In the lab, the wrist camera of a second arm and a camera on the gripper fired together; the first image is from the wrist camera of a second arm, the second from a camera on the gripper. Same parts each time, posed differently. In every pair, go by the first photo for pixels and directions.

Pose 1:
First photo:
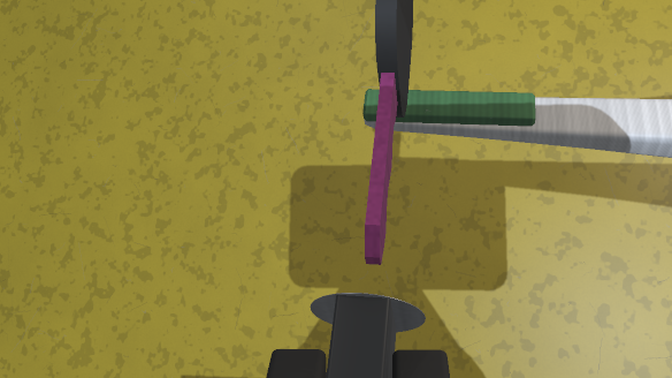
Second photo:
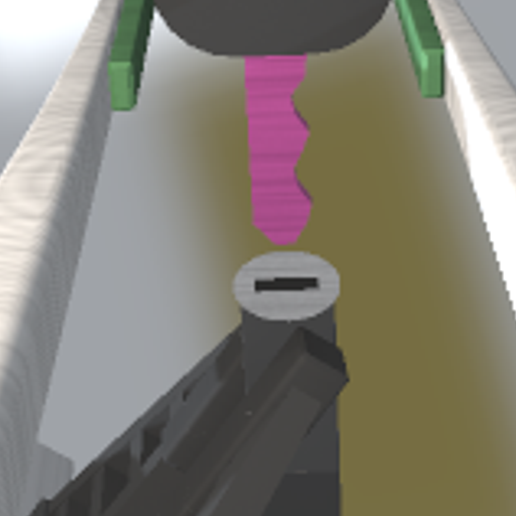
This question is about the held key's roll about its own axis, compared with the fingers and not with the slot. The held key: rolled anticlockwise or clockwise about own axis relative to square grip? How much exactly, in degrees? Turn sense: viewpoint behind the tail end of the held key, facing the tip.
0°

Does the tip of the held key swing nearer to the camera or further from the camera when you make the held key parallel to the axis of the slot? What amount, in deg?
0°

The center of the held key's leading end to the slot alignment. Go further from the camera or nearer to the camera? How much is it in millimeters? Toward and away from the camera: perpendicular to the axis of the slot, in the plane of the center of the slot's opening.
0.0 mm

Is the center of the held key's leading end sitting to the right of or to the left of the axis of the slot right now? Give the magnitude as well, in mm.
0.0 mm
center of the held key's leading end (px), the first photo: (372, 260)
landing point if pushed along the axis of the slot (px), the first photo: (367, 314)

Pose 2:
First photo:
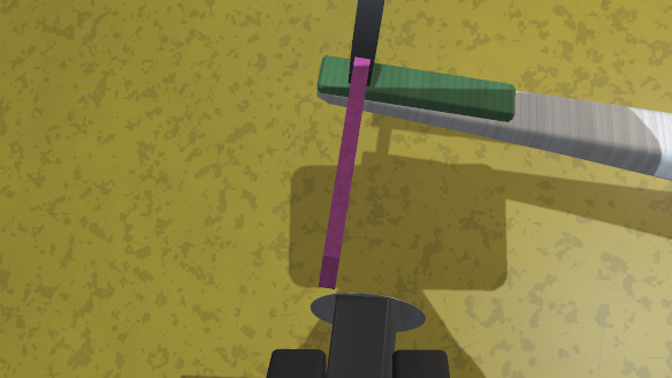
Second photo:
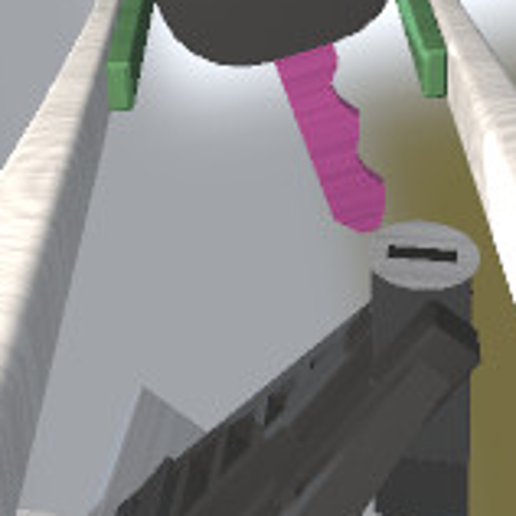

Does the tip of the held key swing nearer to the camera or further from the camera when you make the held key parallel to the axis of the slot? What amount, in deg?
nearer, 17°

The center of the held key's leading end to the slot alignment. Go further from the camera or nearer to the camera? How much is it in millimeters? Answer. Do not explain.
further, 5.8 mm

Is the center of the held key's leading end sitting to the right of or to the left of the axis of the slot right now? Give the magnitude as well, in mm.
left, 4.9 mm
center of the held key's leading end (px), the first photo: (326, 287)
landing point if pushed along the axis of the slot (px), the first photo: (326, 291)

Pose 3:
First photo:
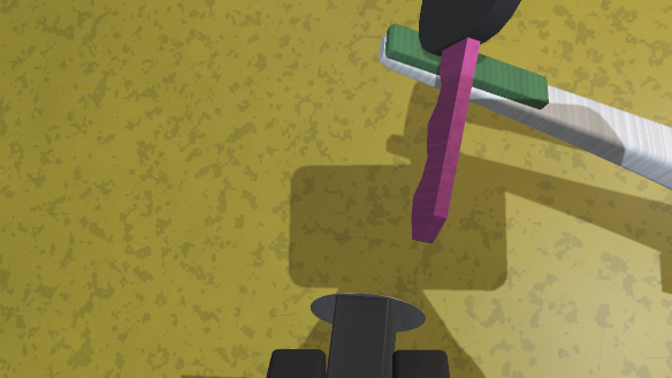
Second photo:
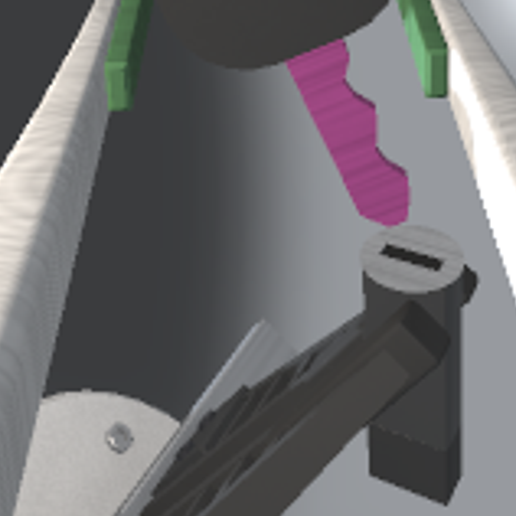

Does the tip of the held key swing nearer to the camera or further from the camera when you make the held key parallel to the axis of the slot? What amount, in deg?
nearer, 20°

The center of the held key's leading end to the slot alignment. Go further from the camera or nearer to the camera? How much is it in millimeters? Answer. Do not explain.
0.0 mm

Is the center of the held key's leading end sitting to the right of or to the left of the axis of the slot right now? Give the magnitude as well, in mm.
right, 5.8 mm
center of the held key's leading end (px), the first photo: (422, 241)
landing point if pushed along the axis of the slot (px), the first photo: (417, 319)
